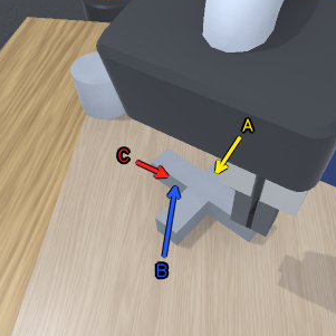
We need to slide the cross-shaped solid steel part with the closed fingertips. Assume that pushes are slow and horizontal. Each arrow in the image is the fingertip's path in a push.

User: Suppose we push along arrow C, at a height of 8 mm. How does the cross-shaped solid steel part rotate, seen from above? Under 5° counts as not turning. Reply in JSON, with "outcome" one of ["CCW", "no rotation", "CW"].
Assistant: {"outcome": "no rotation"}
